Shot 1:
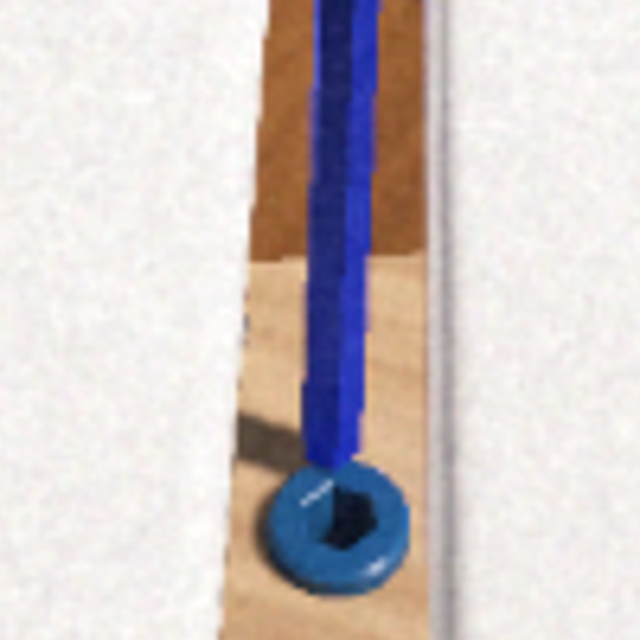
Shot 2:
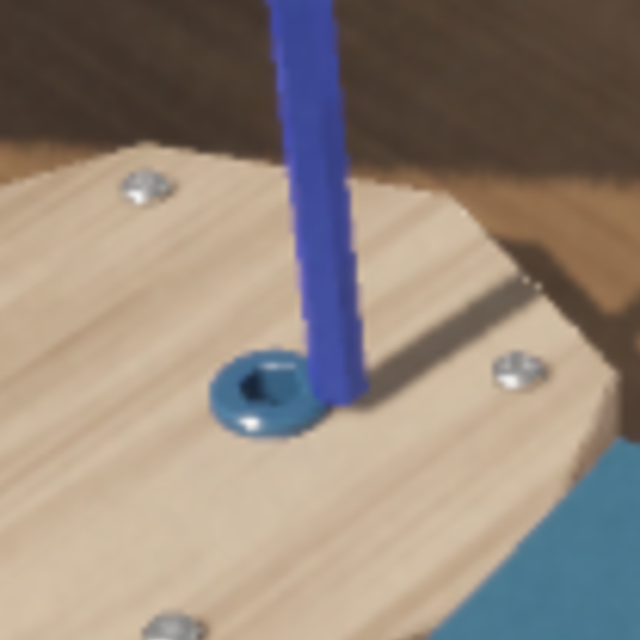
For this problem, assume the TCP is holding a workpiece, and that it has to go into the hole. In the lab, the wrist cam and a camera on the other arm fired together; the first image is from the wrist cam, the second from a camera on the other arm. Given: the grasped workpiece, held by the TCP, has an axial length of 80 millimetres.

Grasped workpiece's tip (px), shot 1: x=330, y=445
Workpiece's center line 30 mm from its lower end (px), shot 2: x=305, y=55
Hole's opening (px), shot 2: x=271, y=384
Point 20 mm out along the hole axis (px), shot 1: x=338, y=262
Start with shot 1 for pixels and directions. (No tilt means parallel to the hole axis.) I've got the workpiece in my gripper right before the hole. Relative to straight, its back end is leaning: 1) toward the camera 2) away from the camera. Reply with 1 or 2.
1
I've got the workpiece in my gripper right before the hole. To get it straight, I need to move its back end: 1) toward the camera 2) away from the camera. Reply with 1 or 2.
2
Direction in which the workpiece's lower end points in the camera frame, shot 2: [0.07, 0.74, 0.67]
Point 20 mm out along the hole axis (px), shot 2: x=259, y=163
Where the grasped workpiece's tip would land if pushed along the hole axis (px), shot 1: x=330, y=448
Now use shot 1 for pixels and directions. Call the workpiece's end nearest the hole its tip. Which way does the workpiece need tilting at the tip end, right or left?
Right
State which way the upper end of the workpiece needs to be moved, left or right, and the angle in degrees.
Left, 1.6 degrees
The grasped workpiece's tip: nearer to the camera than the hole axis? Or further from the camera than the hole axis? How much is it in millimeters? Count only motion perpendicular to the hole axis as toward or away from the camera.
Further, 5.3 mm
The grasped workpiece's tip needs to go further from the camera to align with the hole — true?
No
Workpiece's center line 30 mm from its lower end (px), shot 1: x=344, y=83
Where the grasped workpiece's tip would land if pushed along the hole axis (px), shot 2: x=339, y=393
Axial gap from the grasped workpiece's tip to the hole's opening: 0.2 mm
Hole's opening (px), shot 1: x=338, y=515
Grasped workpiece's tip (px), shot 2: x=339, y=391
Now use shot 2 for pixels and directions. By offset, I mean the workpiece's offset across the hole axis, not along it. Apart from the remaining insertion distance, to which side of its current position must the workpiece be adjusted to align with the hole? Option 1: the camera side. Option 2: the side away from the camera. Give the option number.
2
